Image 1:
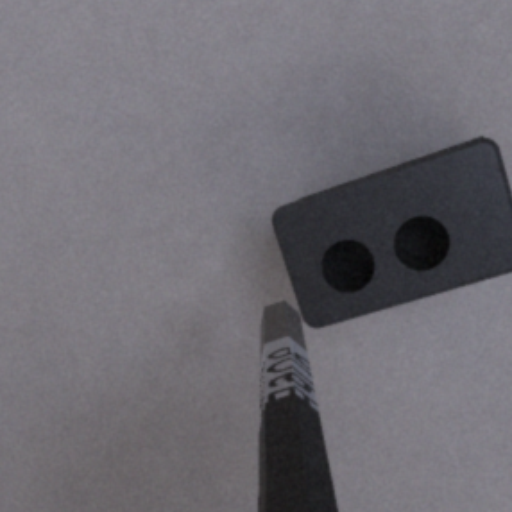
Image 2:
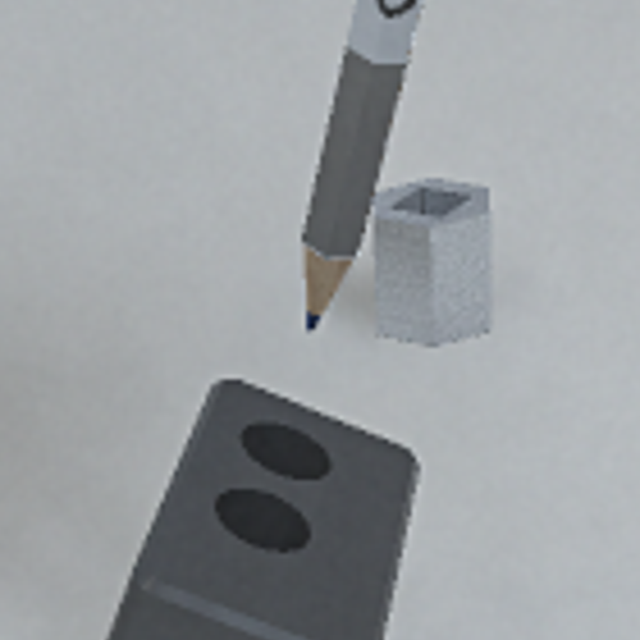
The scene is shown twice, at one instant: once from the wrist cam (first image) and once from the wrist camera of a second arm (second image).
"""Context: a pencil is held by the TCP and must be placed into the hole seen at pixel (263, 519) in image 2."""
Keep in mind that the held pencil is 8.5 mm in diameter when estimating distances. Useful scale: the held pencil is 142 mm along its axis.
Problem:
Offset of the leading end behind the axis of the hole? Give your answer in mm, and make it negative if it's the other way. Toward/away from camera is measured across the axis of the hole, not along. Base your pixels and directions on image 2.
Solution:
+33.4
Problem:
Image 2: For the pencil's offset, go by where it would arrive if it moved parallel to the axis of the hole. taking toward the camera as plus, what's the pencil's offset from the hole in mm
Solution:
-33.4 mm
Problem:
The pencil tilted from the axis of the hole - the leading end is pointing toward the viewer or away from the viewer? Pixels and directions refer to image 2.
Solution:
Away
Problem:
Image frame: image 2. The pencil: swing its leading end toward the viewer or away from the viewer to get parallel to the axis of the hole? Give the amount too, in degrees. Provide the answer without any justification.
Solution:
11° toward
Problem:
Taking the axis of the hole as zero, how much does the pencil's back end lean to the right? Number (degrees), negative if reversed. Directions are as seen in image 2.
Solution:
-7
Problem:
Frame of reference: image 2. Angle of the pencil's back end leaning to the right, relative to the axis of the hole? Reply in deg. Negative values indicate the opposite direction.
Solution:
-7
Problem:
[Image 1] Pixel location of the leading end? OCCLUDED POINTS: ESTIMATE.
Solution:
(278, 303)
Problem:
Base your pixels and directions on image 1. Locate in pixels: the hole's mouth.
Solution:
(421, 243)
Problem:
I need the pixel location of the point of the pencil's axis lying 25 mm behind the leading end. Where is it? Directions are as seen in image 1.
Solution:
(281, 332)
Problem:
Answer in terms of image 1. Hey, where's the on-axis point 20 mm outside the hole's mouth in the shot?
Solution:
(420, 252)
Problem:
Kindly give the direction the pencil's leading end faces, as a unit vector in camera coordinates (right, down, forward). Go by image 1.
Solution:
[0.00, -0.28, 0.96]
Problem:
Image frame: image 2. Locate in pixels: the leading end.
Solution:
(310, 330)
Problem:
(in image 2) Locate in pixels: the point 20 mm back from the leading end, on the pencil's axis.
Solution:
(340, 205)
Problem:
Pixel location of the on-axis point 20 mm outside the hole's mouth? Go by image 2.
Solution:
(319, 384)
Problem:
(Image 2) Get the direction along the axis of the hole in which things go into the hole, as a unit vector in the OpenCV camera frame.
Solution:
[-0.34, 0.75, 0.57]
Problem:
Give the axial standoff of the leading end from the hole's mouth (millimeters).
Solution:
9.1
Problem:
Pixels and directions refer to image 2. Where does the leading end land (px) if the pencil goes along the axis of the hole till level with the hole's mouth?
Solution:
(287, 386)
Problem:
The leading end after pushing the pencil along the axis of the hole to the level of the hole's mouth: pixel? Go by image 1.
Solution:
(285, 297)
